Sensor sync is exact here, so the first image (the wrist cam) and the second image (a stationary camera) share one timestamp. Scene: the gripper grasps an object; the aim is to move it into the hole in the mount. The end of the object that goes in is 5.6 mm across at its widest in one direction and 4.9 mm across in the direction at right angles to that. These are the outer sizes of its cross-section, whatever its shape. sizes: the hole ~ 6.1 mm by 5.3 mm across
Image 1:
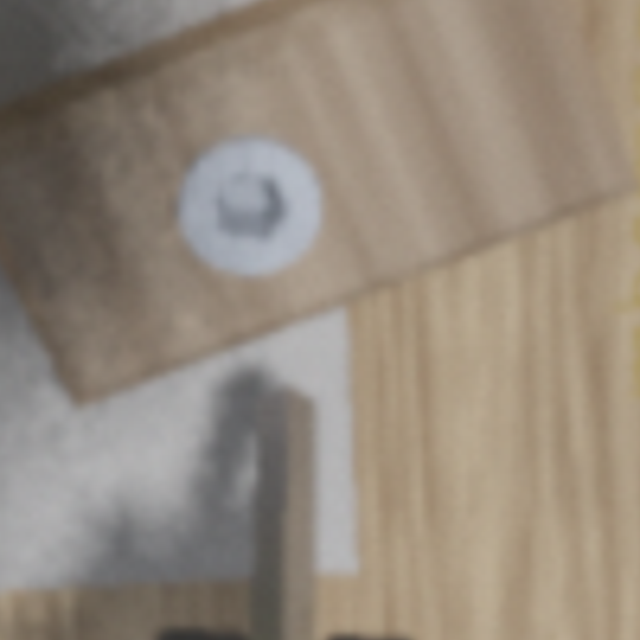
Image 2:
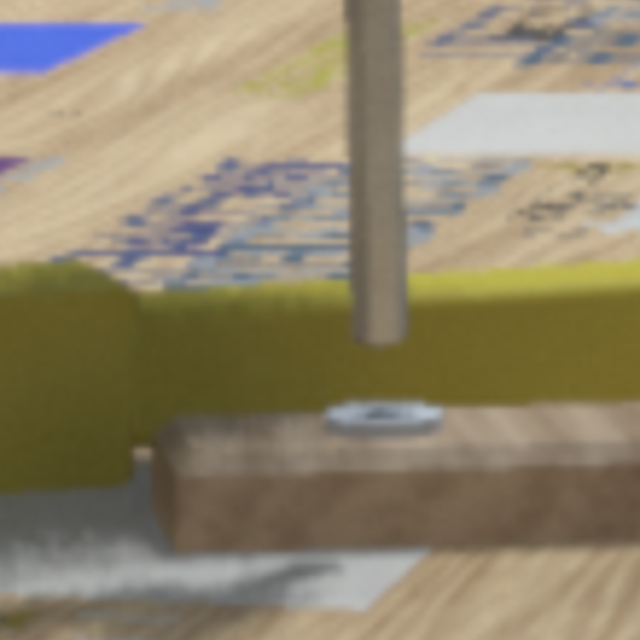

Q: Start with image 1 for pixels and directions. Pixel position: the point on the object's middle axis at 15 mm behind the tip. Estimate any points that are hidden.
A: [285, 520]

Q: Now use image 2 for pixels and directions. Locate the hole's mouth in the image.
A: [384, 413]

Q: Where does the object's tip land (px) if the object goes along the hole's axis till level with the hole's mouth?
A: [374, 437]

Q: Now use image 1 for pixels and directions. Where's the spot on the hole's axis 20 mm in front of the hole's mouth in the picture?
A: [253, 309]

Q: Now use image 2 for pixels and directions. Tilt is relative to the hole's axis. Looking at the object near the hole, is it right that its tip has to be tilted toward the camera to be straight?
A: Yes

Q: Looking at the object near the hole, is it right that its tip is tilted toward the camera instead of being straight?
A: No

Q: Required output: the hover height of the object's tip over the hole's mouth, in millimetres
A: 10.0

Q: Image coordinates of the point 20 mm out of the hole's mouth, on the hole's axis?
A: [393, 219]

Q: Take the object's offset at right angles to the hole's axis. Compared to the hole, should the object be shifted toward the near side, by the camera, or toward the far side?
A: Toward the far side, 13.9 mm.

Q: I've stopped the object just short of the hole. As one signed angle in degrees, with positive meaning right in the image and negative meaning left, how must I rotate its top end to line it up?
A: 4°

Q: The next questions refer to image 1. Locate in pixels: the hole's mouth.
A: [250, 209]

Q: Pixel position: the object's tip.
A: [286, 411]

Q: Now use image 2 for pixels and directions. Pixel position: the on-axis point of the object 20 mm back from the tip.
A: [376, 144]

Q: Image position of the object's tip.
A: [379, 339]

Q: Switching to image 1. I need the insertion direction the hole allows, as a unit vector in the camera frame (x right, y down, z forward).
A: [-0.01, -0.46, 0.89]

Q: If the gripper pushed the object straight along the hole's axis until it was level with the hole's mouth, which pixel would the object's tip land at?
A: [284, 358]
